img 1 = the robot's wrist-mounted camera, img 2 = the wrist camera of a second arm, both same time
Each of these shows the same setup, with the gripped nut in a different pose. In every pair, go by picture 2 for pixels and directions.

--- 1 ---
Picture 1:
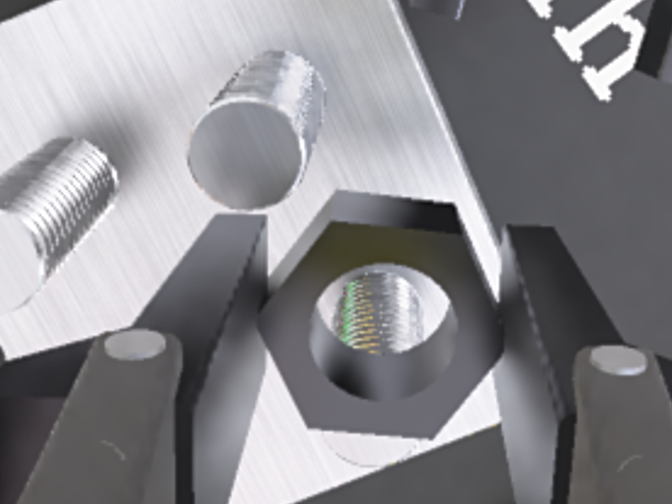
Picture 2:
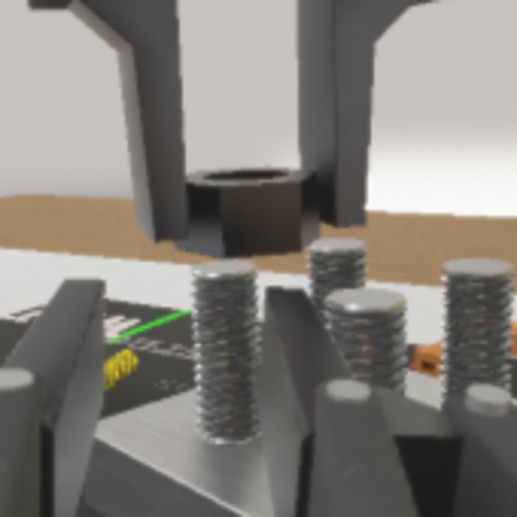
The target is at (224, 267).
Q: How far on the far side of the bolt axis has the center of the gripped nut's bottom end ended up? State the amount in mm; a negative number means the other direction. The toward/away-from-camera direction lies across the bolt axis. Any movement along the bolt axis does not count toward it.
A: -22
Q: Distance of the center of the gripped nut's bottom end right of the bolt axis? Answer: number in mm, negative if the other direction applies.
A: 5
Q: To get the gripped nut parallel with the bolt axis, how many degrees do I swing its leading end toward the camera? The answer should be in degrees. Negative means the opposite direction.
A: 1
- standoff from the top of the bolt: 9 mm

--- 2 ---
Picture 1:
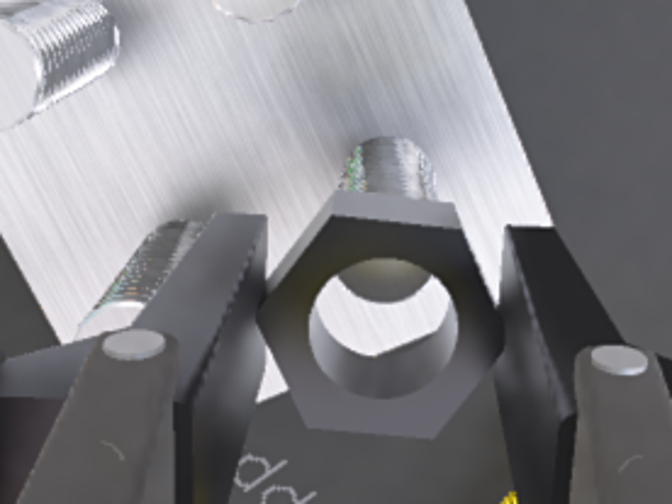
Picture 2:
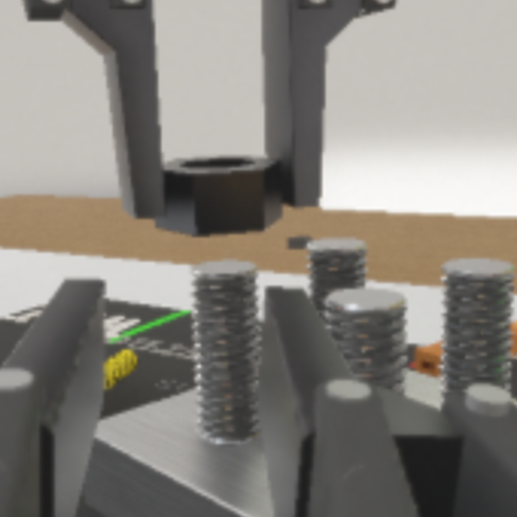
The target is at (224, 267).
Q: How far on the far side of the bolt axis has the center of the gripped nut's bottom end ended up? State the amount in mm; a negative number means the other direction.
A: 2
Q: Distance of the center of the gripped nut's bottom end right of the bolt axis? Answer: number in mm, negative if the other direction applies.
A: -1
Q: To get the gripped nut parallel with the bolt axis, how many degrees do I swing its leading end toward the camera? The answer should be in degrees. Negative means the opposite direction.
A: 3
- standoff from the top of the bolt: 10 mm

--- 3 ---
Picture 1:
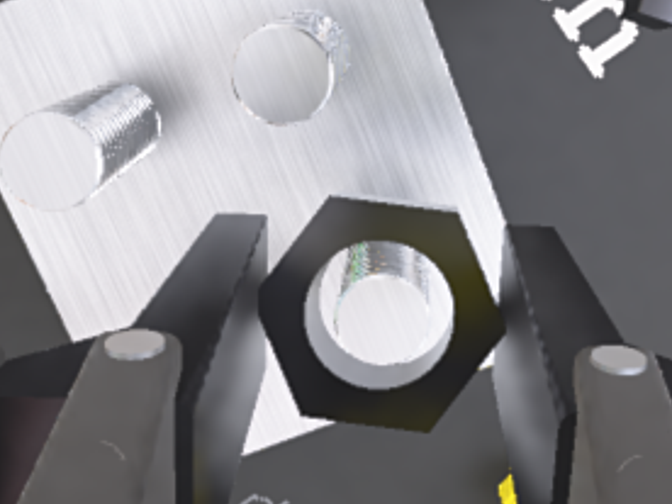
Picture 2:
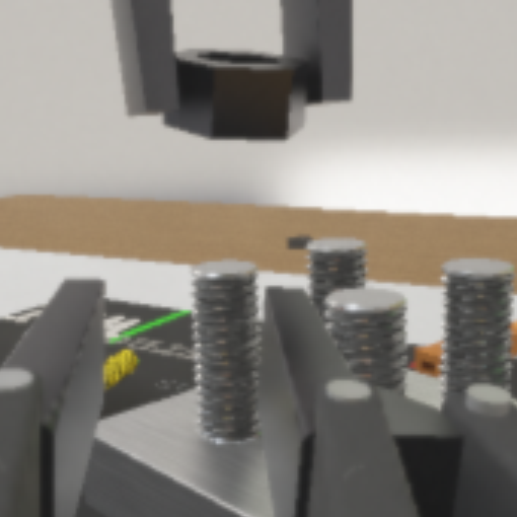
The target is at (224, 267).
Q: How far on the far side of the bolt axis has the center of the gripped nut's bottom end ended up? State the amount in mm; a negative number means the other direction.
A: -14
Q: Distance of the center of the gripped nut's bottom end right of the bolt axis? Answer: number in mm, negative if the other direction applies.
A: 3
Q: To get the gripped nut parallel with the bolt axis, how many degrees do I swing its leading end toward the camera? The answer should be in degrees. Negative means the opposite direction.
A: 9
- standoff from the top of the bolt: 32 mm
